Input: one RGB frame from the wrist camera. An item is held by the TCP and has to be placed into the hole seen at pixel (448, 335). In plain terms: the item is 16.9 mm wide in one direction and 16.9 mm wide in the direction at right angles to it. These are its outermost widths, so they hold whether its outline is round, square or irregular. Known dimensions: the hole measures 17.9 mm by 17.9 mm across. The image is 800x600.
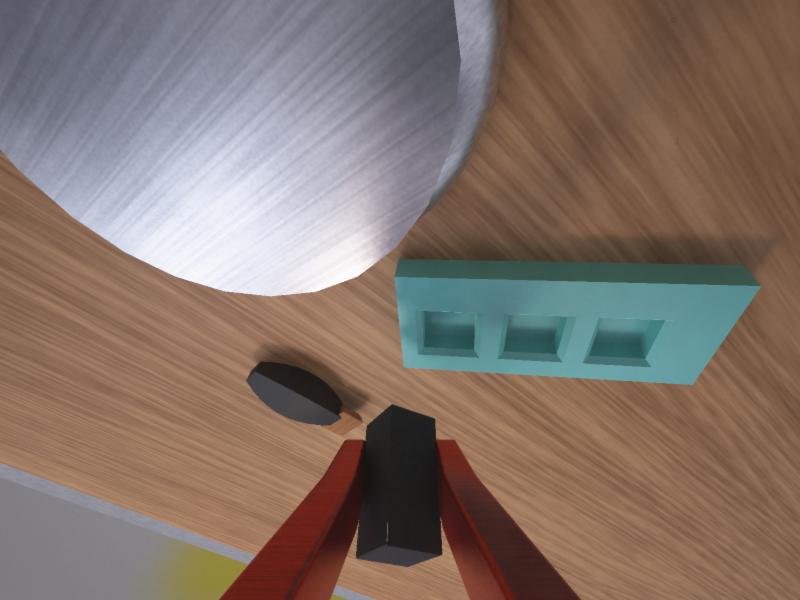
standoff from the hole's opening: 21 mm

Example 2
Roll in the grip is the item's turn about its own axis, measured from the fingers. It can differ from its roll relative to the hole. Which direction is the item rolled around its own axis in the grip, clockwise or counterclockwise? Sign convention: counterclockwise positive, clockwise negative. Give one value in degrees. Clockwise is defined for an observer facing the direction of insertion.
-32
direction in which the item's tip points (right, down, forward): [0.02, -0.70, 0.71]
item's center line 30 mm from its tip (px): (398, 519)

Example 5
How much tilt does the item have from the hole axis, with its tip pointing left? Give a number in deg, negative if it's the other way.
+7

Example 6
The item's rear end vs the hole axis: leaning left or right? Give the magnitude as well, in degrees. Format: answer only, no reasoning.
right, 7°

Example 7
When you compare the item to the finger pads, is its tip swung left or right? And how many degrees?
right, 1°
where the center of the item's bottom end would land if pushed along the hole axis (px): (407, 371)
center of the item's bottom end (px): (400, 421)

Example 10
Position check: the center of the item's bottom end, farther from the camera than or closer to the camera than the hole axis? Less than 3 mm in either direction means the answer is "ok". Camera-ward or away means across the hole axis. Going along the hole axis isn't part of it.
farther

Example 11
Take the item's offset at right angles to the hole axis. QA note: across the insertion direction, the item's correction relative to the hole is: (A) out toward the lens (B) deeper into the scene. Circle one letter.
A

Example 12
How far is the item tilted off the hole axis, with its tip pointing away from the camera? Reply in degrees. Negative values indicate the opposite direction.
-3

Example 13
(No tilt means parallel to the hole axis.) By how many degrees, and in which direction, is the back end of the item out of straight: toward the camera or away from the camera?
3°, away from the camera
